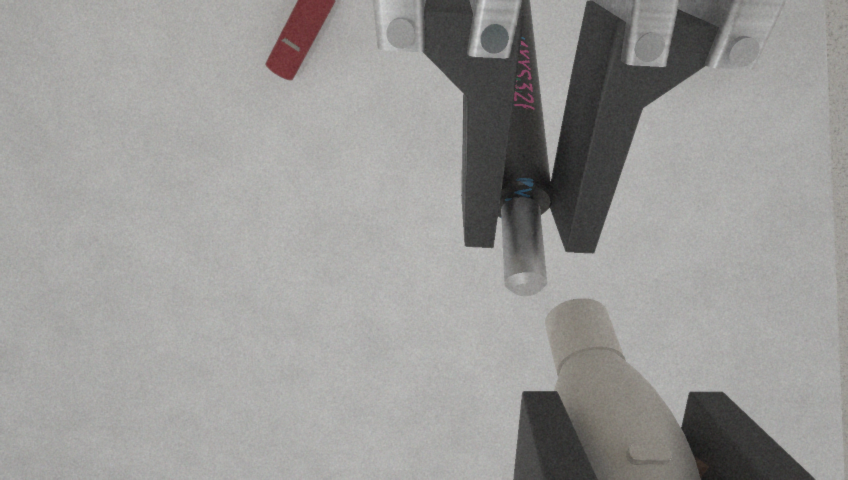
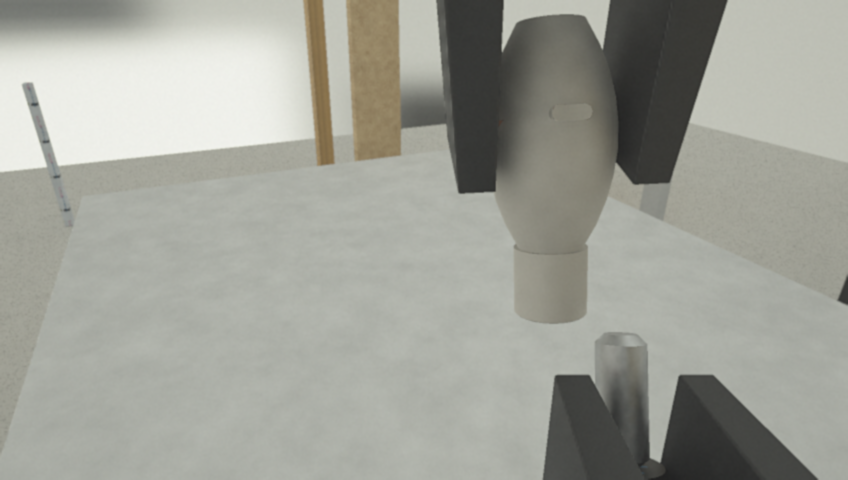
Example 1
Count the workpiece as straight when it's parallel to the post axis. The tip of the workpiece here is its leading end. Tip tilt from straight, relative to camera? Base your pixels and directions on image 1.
14° away from the camera.
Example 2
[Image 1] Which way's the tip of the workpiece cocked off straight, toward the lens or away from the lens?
Away
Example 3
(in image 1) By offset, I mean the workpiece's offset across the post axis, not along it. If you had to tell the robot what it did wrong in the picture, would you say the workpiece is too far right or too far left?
I'd say it's too far right.
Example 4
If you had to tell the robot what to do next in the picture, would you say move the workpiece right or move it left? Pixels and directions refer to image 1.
I'd say move it left.
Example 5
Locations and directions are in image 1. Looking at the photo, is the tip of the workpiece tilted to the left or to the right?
To the left.
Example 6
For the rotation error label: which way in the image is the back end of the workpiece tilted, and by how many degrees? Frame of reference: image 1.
Right, 7°
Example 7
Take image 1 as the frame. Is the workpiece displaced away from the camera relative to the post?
Yes
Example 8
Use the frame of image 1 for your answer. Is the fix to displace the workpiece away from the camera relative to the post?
No
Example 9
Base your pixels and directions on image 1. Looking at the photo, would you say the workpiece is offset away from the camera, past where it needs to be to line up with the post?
Yes
